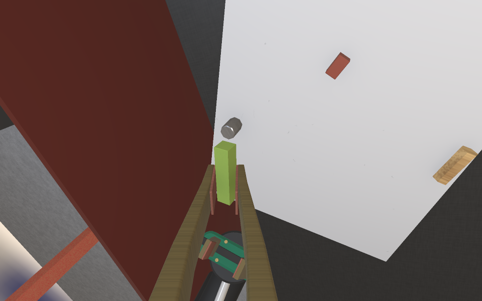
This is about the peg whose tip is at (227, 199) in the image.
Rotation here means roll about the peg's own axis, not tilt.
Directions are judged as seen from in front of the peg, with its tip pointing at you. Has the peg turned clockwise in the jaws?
no
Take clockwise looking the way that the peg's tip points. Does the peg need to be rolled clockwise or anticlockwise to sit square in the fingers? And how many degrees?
anticlockwise, 29°
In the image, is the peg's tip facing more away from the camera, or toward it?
away
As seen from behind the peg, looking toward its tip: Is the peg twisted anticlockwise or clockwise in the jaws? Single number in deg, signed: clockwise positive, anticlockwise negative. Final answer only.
29
